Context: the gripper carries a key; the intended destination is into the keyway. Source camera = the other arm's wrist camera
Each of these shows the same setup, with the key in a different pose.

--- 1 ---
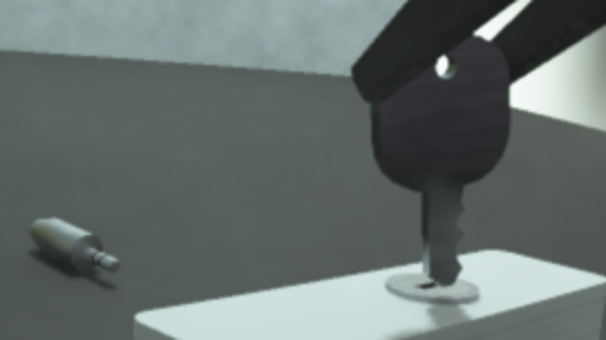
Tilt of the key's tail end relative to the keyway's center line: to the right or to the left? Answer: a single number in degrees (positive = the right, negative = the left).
-7

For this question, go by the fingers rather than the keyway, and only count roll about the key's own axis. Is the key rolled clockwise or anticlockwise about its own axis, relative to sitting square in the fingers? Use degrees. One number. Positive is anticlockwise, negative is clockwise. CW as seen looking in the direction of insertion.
-20

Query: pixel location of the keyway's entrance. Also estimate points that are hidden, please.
[432, 285]

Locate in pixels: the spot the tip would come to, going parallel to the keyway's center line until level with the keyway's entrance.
[443, 295]

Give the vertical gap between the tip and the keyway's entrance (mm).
2.1 mm

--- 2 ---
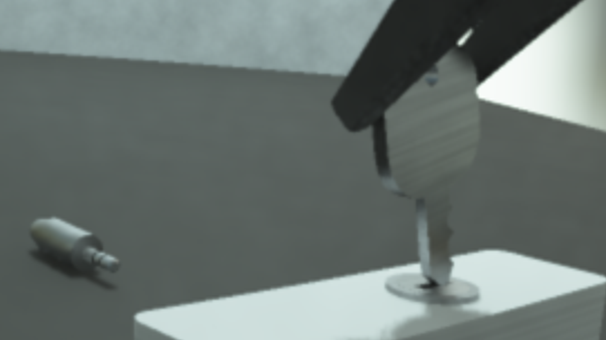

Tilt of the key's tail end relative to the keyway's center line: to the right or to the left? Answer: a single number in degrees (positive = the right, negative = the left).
-10

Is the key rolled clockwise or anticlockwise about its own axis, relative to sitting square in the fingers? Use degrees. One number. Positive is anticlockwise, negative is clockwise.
0

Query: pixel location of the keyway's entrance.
[432, 285]

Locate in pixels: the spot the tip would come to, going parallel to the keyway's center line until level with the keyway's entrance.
[440, 285]

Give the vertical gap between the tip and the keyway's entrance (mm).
0.5 mm

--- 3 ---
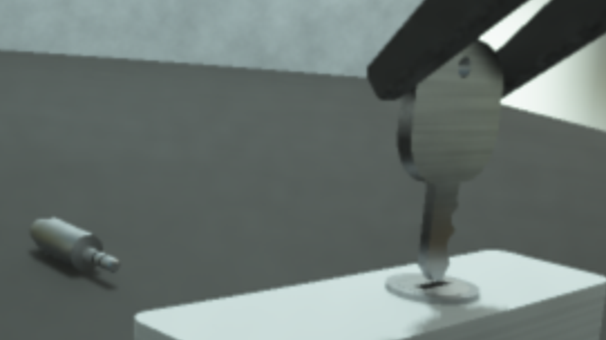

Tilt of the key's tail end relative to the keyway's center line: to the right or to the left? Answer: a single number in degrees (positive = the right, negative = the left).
0

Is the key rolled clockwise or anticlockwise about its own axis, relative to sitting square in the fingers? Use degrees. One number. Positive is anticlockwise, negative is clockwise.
0

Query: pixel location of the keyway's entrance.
[432, 285]

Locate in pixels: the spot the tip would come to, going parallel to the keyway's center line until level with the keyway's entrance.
[432, 285]

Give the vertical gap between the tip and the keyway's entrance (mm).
1.2 mm

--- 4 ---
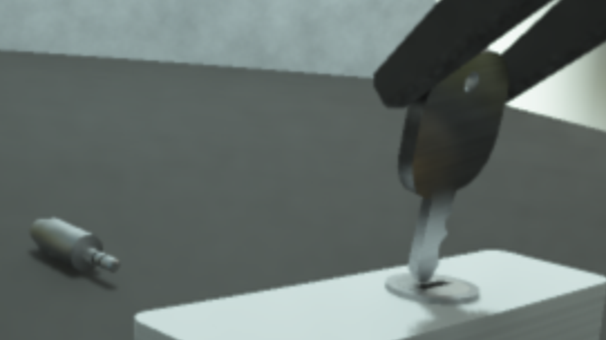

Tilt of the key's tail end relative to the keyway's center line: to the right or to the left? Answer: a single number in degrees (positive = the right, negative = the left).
5

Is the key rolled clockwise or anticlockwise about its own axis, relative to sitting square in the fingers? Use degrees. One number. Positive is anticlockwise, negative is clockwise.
1

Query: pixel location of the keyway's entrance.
[432, 285]

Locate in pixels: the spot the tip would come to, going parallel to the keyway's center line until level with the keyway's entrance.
[421, 282]

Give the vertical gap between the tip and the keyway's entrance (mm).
0.5 mm

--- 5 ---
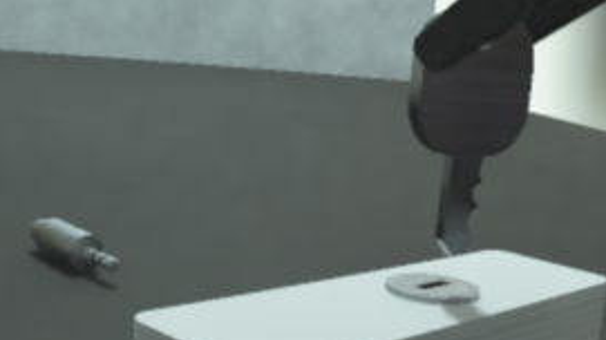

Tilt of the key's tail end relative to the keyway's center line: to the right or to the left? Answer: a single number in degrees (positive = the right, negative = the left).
0

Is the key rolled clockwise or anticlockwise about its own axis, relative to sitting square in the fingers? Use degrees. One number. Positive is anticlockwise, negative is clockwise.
-30

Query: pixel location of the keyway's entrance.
[432, 285]

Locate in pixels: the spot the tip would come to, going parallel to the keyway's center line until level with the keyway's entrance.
[449, 290]

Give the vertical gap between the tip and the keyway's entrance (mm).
6.8 mm

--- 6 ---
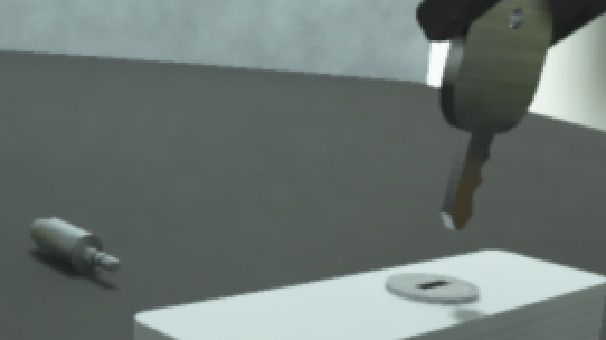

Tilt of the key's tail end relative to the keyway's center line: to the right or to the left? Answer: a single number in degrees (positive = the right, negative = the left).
8

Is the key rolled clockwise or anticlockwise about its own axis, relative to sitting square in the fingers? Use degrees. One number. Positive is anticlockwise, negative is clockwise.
0

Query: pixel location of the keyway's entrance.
[432, 285]

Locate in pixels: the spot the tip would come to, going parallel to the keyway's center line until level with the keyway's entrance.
[447, 289]

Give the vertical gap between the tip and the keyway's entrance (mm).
11.7 mm

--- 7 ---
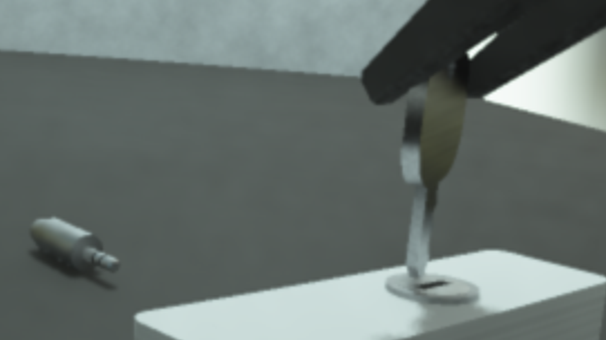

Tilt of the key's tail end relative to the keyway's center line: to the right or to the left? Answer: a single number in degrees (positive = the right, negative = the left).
1

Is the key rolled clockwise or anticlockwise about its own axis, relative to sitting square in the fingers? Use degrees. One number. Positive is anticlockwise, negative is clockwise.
20

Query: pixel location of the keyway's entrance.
[432, 285]

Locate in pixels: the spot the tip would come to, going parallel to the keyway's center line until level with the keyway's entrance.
[415, 280]

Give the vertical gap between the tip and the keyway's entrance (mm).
0.8 mm
